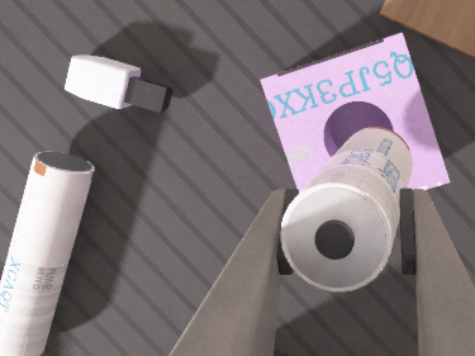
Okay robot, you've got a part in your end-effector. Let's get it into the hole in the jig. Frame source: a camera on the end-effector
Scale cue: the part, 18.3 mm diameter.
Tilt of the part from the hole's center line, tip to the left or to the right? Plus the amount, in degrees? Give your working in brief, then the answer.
Tip at (376, 162)
50 mm back along its center line: (348, 214)
If it were straight, that would be at (368, 213)
The difference has a component of 20.3 px to the left
At about 5.5 px/mm, that's 20.3 / 5.5 = 3.7 mm
Its tail end leans asin(3.7 / 50) = 4° that way, so its tip points to the right
=> 4° right
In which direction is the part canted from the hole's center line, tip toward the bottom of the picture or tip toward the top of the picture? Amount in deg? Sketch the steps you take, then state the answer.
Tip at (376, 162)
50 mm back along its center line: (348, 214)
If it were straight, that would be at (368, 213)
The difference has a component of 1.4 px toward the bottom of the picture
At about 5.36 px/mm, that's 1.4 / 5.36 = 0.3 mm
Its tail end leans asin(0.3 / 50) = 0° that way
=> 0°
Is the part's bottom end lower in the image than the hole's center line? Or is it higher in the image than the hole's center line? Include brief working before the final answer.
Tip at (376, 162), hole at (358, 136)
Gap along the axis ≈ 9.9 mm
Pushed straight in, it lands at (377, 155)
Its miss has a component of 18.8 px toward the bottom of the picture
Scale that way ≈ 3.71 px/mm
Offset = 18.8 / 3.71 = 5.1 mm
=> Lower
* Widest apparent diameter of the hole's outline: 71 px
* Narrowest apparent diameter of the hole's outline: 69 px
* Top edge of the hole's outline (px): (358, 101)
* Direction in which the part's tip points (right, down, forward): [0.16, -0.13, 0.98]
